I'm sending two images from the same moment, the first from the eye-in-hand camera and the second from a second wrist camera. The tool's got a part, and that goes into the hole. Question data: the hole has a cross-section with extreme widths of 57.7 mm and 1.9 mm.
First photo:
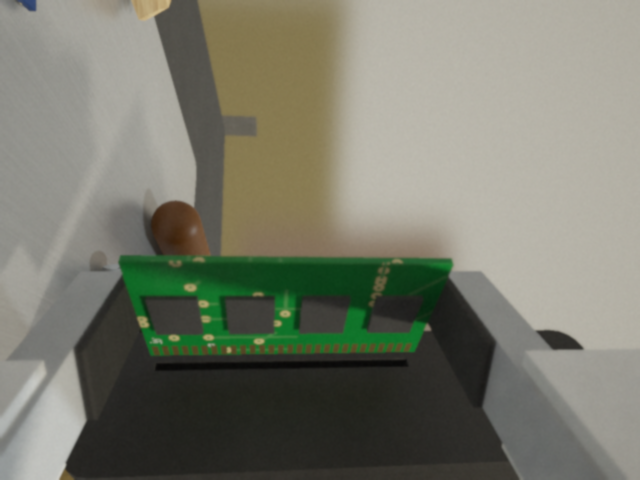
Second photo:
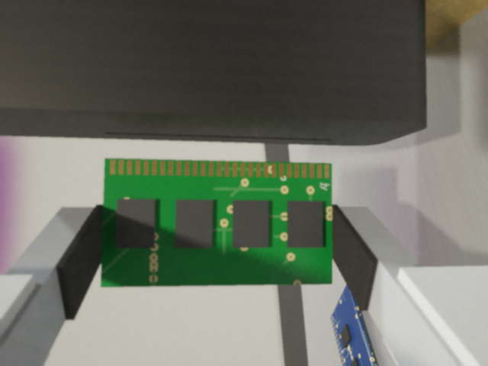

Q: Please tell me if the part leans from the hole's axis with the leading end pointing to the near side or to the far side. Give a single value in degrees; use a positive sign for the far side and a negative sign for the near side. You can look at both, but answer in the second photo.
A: 0
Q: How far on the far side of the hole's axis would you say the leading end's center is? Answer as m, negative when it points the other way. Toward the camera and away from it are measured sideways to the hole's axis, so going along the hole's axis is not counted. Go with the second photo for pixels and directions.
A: 0.000
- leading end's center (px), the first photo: (286, 350)
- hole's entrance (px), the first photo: (285, 364)
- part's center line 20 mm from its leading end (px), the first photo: (290, 297)
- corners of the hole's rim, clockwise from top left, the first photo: (158, 362), (404, 358), (405, 366), (157, 370)
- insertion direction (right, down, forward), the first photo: [-0.09, 0.67, 0.73]
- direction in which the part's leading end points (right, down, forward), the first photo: [-0.09, 0.67, 0.74]
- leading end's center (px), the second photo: (221, 160)
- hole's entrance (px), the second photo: (222, 136)
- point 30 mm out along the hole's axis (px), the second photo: (220, 254)
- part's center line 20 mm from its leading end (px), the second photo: (220, 239)
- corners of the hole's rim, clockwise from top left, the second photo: (107, 132), (330, 139), (328, 140), (109, 134)
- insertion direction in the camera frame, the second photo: [0.01, -1.00, 0.05]
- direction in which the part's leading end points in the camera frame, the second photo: [0.01, -1.00, 0.06]
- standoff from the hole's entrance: 0.006 m
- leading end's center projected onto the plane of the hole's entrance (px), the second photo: (222, 136)
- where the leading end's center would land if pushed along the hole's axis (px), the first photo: (285, 364)
